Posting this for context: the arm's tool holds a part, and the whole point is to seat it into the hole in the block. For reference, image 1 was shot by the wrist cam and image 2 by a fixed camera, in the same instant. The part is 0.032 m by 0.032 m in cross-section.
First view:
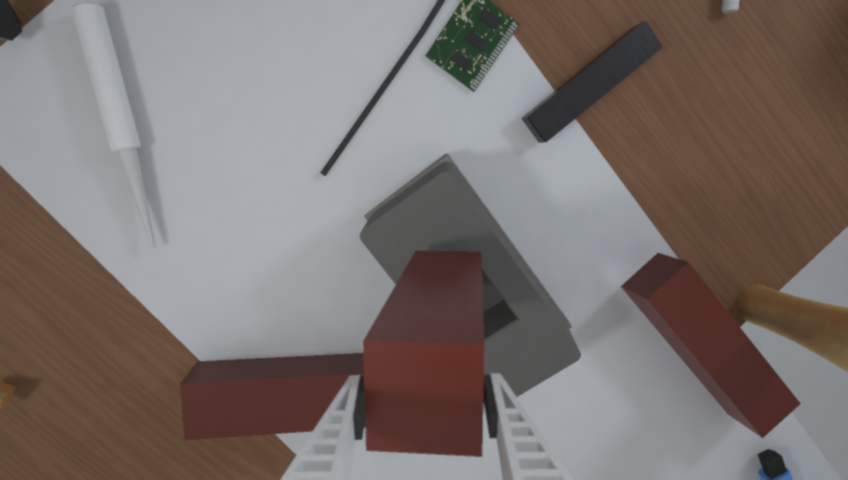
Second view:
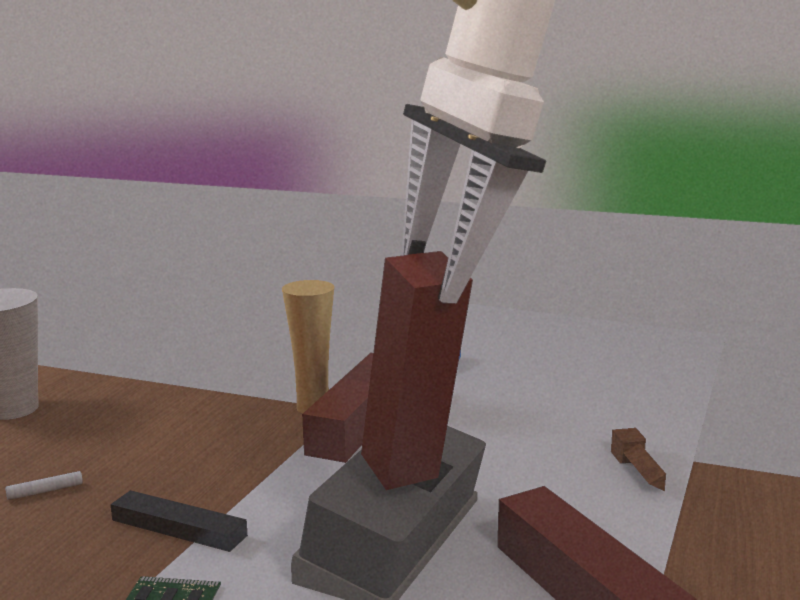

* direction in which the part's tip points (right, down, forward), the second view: [-0.12, 0.87, 0.49]
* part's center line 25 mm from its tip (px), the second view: (404, 429)
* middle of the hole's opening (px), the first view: (472, 312)
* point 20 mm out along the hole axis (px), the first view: (474, 328)
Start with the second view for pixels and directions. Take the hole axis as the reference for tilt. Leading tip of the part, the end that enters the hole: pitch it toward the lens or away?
Toward the lens
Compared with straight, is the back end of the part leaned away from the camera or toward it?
Toward the camera
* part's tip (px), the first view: (448, 282)
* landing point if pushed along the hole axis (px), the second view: (395, 484)
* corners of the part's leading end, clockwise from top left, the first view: (415, 250), (481, 251), (480, 315), (416, 313)
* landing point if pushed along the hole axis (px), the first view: (448, 274)
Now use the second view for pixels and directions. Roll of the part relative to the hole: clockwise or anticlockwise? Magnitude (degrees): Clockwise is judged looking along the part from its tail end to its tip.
36° clockwise
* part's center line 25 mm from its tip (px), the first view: (445, 297)
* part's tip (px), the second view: (399, 465)
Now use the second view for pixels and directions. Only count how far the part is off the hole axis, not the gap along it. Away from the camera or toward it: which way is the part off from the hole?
toward
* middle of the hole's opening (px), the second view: (416, 466)
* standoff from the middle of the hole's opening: 12.5 mm
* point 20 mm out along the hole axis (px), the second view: (423, 437)
